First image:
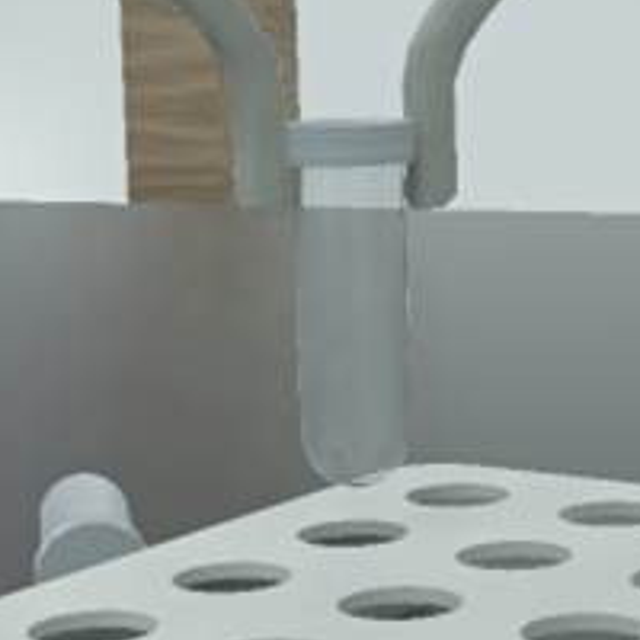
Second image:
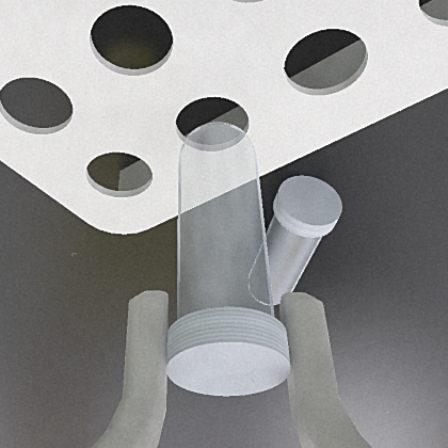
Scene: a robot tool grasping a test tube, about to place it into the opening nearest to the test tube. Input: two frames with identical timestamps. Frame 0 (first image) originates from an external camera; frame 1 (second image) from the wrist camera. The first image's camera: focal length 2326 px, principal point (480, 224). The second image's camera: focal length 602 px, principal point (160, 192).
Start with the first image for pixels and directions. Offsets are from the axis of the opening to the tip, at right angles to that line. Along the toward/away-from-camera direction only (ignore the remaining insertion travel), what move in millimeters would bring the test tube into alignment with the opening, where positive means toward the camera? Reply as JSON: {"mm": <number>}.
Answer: {"mm": -5}

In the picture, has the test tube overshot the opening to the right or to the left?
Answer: It has overshot to the right.
